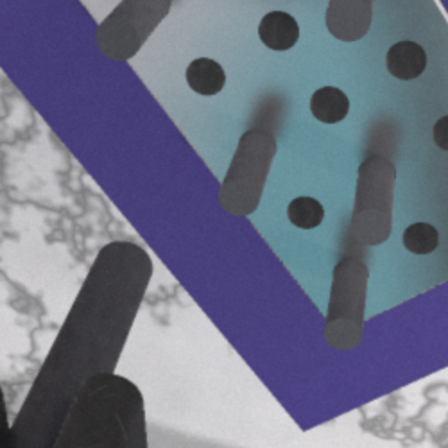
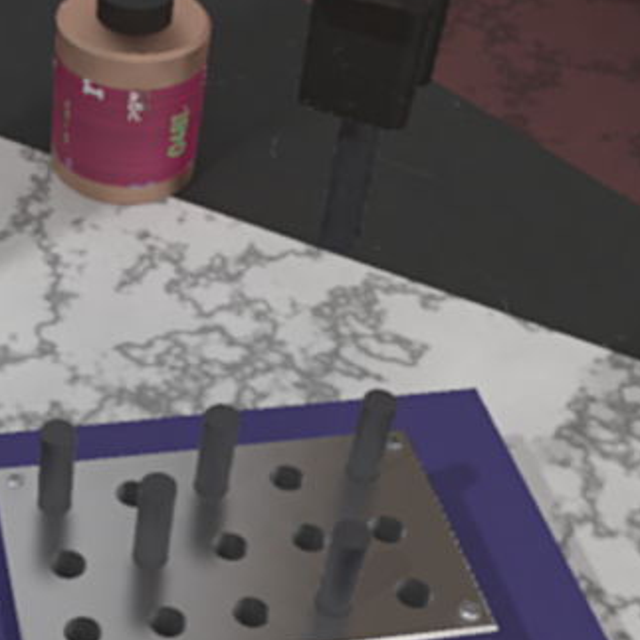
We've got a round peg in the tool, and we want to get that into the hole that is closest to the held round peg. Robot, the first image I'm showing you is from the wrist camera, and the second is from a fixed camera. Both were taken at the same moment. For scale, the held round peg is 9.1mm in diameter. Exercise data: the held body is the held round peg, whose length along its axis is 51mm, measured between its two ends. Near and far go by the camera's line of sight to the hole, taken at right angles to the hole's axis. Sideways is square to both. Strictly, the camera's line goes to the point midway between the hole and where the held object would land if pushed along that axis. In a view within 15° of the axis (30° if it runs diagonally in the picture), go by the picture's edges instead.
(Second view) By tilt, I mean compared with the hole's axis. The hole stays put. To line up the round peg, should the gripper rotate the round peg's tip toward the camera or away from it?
Rotate the tip 2° toward the camera.
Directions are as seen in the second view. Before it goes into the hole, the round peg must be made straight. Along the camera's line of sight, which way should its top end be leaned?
Away from the camera
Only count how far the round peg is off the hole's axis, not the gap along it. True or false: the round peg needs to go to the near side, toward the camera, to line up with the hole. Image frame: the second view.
False
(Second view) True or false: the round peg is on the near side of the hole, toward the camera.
True
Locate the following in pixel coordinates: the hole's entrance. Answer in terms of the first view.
(205, 76)
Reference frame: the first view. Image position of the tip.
(124, 265)
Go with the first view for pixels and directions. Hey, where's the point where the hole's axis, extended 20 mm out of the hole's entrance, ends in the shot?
(187, 109)
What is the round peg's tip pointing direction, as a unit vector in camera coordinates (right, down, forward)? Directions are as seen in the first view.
[0.04, -0.50, 0.87]
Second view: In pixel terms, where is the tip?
(337, 239)
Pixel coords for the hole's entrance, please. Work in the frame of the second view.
(286, 477)
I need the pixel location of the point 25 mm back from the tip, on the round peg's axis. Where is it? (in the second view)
(356, 148)
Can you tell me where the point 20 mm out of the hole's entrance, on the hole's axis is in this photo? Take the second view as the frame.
(298, 425)
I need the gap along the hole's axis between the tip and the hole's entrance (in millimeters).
83.7 mm
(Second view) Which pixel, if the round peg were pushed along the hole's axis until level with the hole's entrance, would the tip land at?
(283, 487)
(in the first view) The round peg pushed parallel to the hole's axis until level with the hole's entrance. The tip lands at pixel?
(221, 76)
